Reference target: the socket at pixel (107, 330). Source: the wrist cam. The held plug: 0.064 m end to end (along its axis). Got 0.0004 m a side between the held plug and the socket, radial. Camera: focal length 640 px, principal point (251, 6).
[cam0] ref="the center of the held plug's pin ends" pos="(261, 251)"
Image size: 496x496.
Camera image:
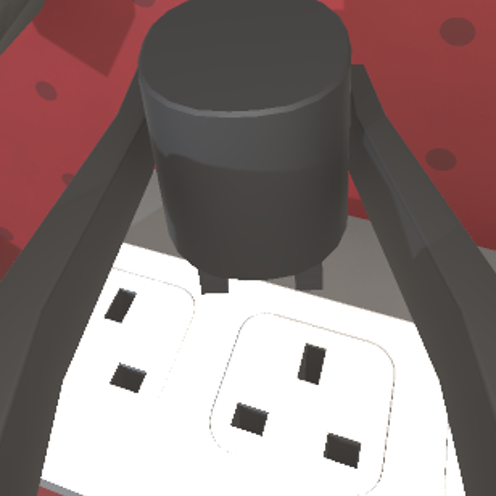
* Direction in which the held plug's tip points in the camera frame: [0.06, 0.85, 0.52]
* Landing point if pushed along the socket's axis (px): (261, 312)
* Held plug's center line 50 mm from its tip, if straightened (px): (260, 96)
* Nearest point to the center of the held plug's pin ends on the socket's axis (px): (93, 269)
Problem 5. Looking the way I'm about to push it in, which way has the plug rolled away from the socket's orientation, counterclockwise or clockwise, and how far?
Counterclockwise, 18°.
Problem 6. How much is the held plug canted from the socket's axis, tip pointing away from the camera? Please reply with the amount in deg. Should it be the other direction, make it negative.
-1
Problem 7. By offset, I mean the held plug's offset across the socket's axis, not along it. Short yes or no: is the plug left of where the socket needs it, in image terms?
No
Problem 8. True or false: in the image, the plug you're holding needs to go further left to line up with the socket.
True
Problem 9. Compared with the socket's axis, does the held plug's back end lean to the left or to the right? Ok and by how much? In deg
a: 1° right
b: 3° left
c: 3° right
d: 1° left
b
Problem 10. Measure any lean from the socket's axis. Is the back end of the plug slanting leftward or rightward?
It slants leftward.
